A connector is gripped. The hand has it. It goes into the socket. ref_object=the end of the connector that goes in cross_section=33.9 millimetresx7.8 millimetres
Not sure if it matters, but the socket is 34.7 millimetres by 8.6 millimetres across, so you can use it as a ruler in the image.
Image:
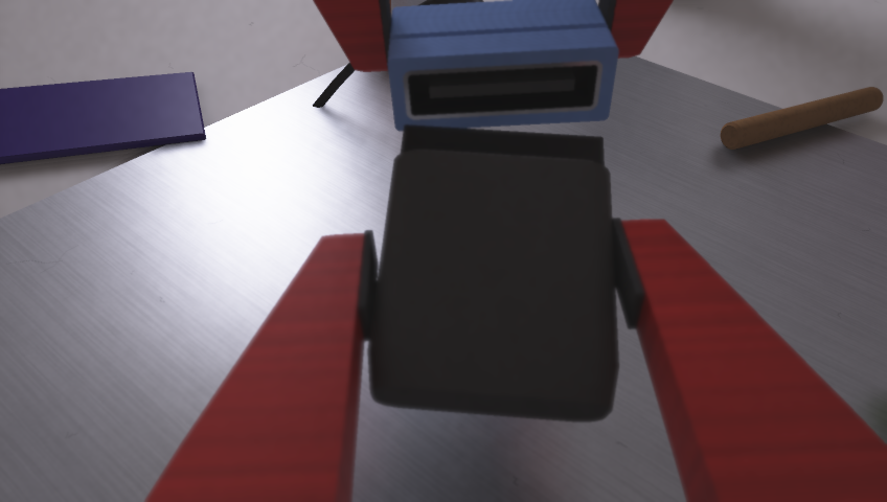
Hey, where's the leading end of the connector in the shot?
(501, 143)

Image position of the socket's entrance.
(502, 91)

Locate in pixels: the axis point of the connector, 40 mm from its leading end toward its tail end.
(491, 364)

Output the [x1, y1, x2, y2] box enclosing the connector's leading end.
[403, 123, 603, 162]

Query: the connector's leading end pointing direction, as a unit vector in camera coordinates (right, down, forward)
[0.08, -0.89, 0.45]

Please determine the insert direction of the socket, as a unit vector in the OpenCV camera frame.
[-0.02, -0.70, 0.72]

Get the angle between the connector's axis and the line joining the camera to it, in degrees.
53 degrees

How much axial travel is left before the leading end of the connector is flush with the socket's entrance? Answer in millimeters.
12.8 mm

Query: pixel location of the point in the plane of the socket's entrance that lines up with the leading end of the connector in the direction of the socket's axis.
(495, 104)

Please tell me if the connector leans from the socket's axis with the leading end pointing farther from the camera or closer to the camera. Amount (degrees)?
closer, 18 degrees

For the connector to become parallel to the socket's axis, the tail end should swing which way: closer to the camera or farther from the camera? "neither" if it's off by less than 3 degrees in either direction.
closer

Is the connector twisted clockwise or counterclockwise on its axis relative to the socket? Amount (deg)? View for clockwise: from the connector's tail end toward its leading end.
clockwise, 3 degrees

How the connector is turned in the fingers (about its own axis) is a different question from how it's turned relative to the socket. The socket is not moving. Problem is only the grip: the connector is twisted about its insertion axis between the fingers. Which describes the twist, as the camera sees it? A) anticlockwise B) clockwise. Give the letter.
B

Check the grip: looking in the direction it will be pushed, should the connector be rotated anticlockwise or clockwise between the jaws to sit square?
It should be rotated anticlockwise between the jaws.

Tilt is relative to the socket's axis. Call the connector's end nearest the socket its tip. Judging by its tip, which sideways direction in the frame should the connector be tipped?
Left

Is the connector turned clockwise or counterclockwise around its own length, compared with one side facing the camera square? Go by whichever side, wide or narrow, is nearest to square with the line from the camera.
clockwise

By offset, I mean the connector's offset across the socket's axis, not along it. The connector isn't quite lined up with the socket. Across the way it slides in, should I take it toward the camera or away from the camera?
toward

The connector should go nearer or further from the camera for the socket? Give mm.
Nearer, 2.6 mm.

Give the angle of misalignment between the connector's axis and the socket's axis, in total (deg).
20 degrees
